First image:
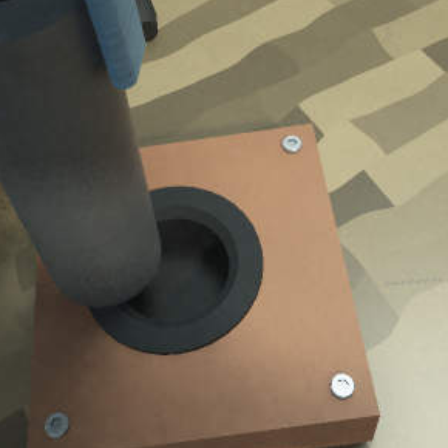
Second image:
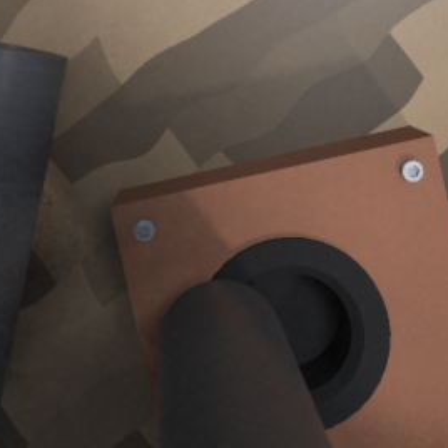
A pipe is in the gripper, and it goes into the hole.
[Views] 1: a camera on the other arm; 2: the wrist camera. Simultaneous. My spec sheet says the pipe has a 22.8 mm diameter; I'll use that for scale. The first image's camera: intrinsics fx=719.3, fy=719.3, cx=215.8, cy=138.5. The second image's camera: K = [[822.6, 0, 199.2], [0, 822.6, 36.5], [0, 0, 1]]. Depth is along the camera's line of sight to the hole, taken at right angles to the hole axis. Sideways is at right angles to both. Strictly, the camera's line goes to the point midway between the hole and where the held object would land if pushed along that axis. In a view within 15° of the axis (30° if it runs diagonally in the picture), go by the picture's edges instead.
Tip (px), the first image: (104,253)
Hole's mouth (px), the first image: (171,263)
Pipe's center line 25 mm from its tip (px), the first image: (80,187)
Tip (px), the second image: (220,341)
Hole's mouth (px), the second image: (292,337)
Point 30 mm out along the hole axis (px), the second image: (314,410)
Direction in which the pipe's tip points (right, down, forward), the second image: [-0.05, 0.00, 1.00]
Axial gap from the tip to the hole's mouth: 2.2 mm
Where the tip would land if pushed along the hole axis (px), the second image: (220,337)
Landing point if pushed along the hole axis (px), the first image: (107,258)
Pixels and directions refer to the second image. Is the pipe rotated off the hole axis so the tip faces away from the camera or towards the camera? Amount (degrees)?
1 deg towards
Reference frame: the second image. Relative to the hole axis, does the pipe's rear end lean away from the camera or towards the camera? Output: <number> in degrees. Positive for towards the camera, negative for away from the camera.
-1
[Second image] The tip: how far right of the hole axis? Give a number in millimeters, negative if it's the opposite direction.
-13.2
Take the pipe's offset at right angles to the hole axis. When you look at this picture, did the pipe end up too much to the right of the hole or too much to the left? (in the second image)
left
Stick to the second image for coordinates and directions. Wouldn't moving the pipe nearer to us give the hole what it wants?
No
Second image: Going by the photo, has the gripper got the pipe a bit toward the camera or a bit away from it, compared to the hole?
A bit toward the camera, 2.5 mm.
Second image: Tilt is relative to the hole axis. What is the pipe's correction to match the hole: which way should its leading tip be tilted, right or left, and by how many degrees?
Right, 3 degrees
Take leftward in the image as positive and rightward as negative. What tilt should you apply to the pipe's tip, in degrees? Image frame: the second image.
-3°
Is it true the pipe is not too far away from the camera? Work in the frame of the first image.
No
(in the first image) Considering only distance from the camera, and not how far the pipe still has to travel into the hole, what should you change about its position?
Move it closer to the camera
